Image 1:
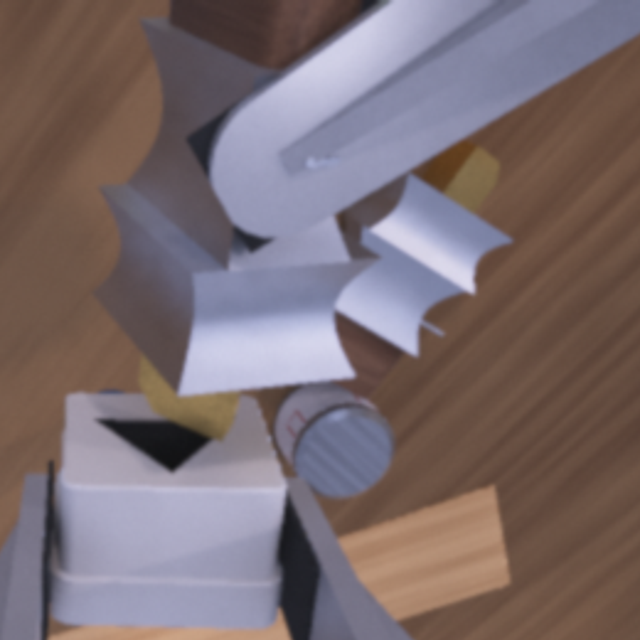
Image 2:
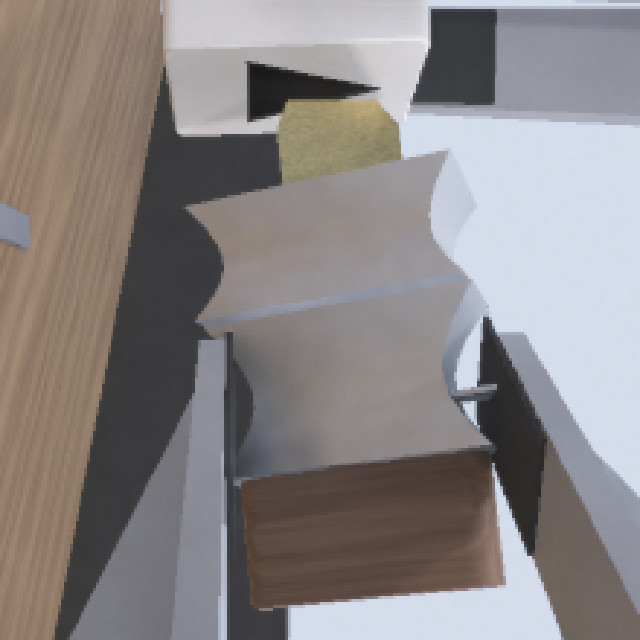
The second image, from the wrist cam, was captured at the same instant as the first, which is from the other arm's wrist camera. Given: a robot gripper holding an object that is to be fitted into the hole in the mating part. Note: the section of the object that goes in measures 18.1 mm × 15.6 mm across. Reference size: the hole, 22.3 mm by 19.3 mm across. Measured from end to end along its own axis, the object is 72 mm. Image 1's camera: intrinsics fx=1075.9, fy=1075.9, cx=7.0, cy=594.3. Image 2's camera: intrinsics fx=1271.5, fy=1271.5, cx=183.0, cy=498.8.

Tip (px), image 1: (202, 419)
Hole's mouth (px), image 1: (166, 436)
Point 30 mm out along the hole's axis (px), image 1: (180, 249)
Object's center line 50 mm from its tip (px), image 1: (248, 69)
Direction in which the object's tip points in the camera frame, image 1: [-0.01, 0.80, 0.60]
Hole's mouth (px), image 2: (292, 92)
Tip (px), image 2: (325, 111)
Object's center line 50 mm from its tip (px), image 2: (361, 446)
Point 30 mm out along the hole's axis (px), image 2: (297, 287)
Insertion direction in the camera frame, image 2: [-0.02, -1.00, 0.08]
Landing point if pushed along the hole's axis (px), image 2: (324, 77)
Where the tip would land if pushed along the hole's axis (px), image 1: (199, 448)
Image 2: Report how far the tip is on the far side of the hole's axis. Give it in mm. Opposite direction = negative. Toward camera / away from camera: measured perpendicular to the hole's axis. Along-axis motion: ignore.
-4.6
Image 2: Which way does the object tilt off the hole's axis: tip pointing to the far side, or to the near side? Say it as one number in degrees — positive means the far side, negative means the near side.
1
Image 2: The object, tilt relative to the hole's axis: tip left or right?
Left
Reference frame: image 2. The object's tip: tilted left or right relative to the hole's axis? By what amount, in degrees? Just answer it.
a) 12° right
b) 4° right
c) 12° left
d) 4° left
d
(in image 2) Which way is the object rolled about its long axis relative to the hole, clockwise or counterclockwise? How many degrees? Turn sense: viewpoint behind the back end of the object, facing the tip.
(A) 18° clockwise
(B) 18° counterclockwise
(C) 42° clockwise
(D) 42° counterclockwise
B
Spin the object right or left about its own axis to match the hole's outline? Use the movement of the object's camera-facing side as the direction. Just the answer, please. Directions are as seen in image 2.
Right
